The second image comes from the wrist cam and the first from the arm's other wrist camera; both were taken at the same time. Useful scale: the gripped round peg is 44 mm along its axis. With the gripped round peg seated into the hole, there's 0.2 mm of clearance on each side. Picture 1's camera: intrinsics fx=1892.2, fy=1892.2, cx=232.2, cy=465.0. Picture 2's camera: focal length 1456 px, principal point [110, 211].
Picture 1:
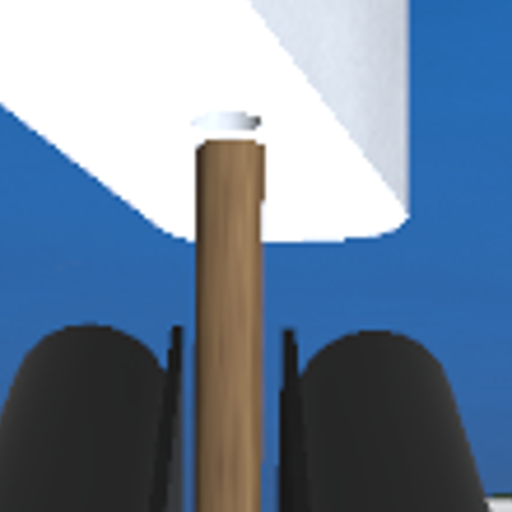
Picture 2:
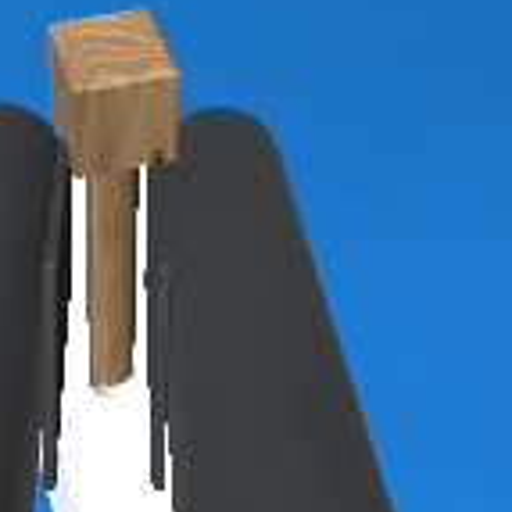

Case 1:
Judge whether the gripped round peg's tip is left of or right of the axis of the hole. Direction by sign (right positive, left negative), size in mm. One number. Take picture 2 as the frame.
-0.3

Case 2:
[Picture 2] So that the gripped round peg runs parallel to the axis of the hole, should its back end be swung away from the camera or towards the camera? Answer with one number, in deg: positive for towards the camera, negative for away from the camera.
3

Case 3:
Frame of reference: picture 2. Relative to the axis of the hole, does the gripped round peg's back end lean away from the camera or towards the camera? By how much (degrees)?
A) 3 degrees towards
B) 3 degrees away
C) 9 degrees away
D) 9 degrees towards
B
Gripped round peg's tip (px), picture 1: [230, 146]
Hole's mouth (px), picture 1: [226, 122]
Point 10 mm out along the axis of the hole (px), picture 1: [224, 254]
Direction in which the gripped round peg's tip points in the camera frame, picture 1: [0.01, -1.00, 0.08]
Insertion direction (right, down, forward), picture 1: [0.02, -0.99, 0.12]
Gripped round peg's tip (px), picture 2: [110, 366]
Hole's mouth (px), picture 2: [113, 379]
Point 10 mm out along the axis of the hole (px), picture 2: [114, 323]
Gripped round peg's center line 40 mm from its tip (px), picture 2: [113, 83]
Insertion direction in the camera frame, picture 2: [-0.01, 0.66, 0.75]
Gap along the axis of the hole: 1.7 mm
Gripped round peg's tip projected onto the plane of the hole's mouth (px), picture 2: [110, 376]
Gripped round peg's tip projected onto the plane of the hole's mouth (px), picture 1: [231, 123]

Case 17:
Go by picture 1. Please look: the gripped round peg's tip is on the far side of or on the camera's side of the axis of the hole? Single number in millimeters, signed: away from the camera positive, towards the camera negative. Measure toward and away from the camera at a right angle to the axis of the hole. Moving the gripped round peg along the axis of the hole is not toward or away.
0.4
